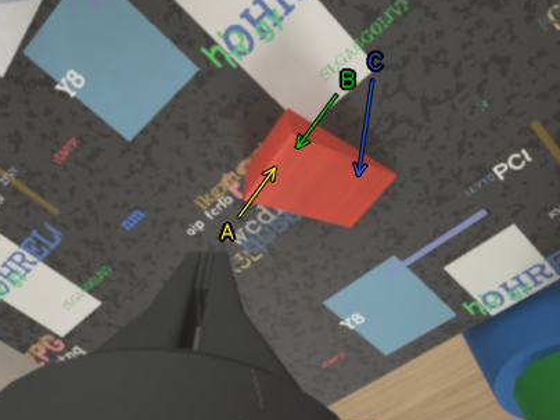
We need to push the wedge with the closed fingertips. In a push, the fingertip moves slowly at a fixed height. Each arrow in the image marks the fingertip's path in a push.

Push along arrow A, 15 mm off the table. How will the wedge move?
It slides, and turns clockwise by about 30° (seen from above).
